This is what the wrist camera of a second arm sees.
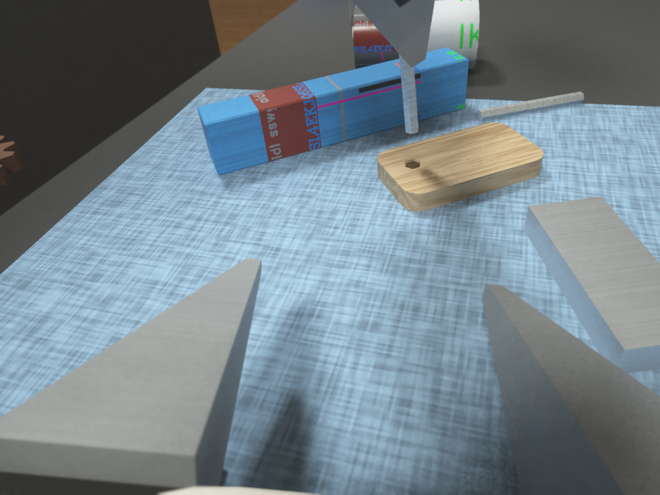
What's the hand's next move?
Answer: Swing the held piece's upper end 5° right and 2° away from the camera, pivoting on its bottom. Then push it straight in.
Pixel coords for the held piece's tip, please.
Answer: (412, 130)
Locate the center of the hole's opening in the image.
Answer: (412, 163)
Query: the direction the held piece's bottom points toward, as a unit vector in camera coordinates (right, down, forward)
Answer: [0.17, 0.74, 0.66]
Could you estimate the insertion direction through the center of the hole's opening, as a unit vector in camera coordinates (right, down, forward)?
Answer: [0.09, 0.76, 0.64]
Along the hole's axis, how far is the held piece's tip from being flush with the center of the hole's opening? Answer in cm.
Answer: 1.32 cm
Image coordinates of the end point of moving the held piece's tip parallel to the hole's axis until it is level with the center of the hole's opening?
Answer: (411, 163)
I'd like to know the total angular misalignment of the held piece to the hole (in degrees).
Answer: 5°
